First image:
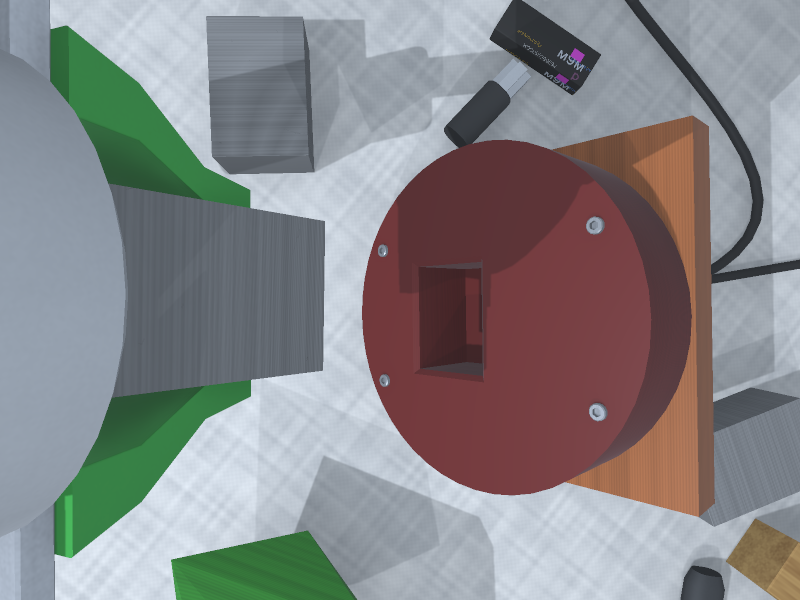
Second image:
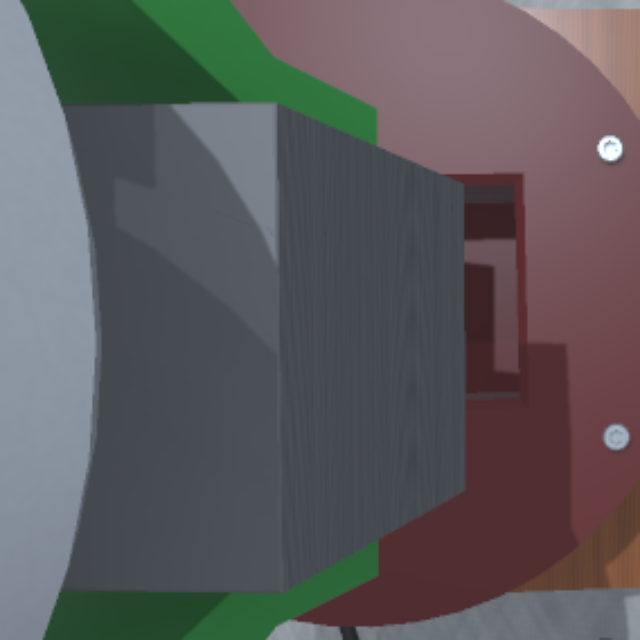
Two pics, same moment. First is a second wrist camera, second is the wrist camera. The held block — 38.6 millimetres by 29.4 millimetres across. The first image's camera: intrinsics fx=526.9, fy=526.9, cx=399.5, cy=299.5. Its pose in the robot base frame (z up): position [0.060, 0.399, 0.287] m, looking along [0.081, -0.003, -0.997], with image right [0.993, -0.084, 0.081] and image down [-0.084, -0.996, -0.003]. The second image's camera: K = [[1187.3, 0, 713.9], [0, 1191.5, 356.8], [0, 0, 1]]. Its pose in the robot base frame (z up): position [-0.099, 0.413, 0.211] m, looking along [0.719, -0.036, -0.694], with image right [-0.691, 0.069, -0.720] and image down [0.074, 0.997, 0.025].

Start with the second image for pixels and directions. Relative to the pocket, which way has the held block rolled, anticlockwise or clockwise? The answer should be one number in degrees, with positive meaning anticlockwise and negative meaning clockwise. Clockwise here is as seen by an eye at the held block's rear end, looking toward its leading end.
-1.2
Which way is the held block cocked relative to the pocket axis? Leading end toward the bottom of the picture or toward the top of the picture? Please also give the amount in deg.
Up, 1.2°
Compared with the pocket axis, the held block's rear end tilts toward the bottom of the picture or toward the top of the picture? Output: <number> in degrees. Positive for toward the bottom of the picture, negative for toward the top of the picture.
1.2
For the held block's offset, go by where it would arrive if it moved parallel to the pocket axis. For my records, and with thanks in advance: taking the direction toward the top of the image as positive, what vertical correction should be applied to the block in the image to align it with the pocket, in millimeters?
+8.5 mm
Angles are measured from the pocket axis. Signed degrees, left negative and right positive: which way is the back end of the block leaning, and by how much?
-7.7°
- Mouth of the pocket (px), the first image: (445, 318)
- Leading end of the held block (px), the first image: (287, 295)
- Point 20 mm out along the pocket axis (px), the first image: (406, 320)
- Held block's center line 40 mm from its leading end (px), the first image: (141, 292)
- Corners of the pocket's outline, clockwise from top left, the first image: (415, 266), (477, 261), (479, 376), (416, 369)
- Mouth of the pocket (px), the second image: (432, 292)
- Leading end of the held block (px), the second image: (350, 337)
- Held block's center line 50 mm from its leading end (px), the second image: (142, 347)
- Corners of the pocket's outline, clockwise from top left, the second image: (345, 184), (513, 183), (518, 398), (350, 402)
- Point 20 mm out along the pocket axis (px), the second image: (414, 287)
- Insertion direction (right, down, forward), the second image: [-0.09, -0.01, 1.00]
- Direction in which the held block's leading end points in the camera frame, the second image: [0.05, -0.03, 1.00]
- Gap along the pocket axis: 66.1 mm
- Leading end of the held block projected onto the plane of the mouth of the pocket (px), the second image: (430, 339)
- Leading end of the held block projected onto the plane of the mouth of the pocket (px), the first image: (446, 295)
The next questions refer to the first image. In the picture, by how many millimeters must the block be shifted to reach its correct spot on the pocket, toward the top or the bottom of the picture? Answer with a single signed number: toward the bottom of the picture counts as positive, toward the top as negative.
+8.5 mm
